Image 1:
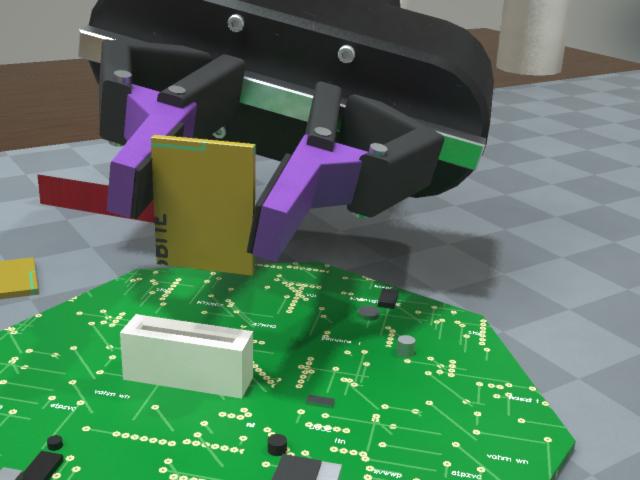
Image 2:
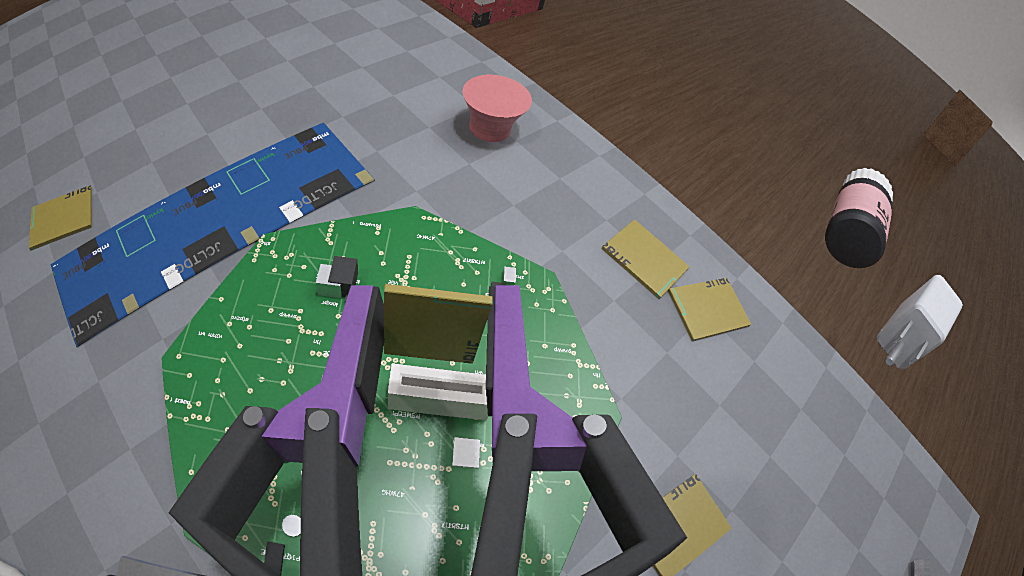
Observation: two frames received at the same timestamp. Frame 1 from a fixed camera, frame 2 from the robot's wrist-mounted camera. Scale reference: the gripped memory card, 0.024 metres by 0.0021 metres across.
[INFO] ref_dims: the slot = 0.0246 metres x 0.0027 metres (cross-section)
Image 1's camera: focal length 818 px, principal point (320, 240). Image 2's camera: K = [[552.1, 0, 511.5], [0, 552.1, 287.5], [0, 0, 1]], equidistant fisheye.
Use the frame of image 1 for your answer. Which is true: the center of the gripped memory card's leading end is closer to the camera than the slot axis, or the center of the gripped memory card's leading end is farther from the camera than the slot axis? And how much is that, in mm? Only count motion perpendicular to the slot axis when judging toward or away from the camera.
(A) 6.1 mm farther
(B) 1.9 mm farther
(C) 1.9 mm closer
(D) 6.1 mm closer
C
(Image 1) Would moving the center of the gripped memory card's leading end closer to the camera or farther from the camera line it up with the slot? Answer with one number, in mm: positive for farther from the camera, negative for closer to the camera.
1.9
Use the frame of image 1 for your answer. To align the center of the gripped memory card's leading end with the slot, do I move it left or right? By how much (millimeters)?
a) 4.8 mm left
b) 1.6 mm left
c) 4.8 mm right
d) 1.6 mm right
a
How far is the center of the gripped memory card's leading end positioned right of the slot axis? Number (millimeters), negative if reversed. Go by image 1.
4.8
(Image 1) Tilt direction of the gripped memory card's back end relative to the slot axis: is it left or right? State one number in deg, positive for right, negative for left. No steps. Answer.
0
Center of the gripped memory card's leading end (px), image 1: (205, 268)
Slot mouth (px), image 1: (187, 331)
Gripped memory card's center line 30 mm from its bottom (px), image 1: (203, 148)
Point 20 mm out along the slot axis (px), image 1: (184, 259)
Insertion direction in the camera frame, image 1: [-0.04, 0.91, 0.40]
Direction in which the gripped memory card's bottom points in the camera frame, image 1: [-0.04, 0.92, 0.40]
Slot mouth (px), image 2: (442, 384)
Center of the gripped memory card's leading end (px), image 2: (428, 355)
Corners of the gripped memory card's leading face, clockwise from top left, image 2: (385, 347), (473, 357), (472, 364), (384, 354)
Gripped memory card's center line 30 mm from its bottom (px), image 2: (437, 298)
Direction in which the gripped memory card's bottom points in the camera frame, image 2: [-0.20, 0.53, 0.82]
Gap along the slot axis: 18.4 mm
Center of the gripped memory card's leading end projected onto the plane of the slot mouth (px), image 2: (425, 382)
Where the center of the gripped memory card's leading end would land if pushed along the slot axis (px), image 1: (206, 335)
